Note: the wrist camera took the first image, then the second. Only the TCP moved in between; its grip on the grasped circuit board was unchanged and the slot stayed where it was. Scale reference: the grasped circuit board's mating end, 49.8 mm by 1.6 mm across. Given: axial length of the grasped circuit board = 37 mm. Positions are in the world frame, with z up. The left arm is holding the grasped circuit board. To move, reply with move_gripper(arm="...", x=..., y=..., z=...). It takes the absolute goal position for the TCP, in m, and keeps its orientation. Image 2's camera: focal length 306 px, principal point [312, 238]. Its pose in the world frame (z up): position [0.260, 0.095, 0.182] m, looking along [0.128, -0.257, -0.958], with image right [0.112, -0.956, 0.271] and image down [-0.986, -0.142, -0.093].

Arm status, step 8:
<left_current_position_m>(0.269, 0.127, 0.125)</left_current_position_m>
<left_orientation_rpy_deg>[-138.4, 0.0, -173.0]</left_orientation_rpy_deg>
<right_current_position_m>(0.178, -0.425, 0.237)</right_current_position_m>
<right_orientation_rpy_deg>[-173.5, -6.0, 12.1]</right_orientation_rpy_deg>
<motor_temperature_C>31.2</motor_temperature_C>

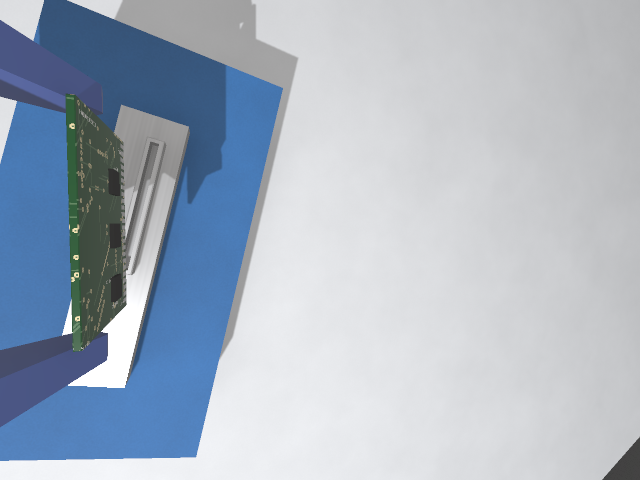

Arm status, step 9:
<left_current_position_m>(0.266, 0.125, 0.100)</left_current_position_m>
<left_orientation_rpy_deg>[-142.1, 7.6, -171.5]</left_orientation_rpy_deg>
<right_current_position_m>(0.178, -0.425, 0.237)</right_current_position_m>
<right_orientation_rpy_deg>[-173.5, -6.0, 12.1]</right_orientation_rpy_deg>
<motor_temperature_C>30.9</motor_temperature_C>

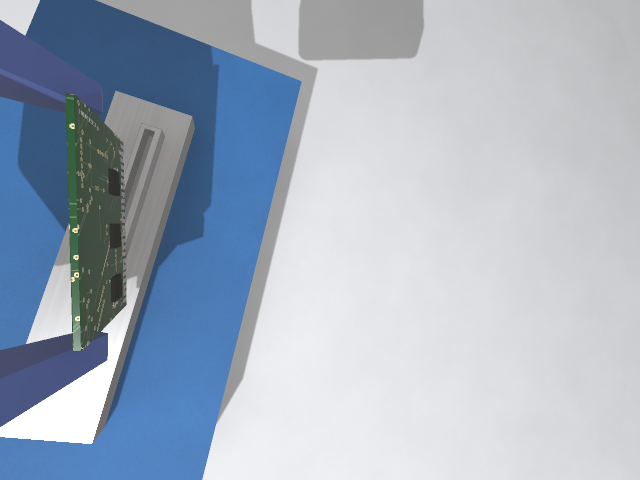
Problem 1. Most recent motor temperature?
30.9 C
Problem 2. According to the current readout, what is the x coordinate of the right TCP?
0.178
